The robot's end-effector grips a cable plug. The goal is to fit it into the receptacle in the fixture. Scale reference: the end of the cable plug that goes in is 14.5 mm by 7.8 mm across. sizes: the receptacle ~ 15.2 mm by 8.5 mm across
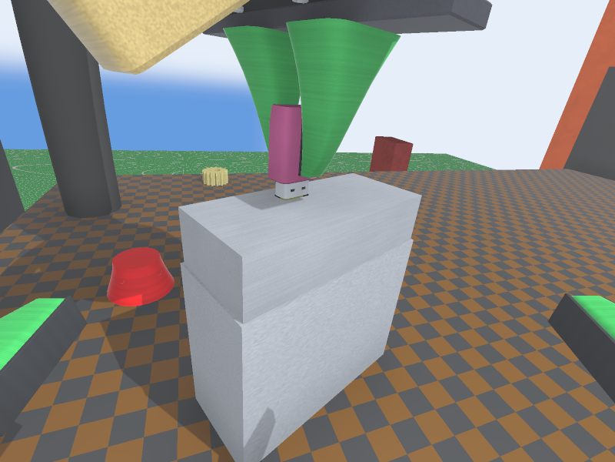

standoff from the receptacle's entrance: 0.2 mm
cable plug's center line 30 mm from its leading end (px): (296, 124)
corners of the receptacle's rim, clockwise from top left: (272, 194), (298, 189), (310, 194), (284, 200)
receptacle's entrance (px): (291, 194)
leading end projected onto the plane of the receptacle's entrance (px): (291, 194)
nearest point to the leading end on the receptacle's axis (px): (291, 194)
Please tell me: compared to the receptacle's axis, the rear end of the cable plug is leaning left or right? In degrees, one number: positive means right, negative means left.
0
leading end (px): (291, 194)
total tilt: 0°
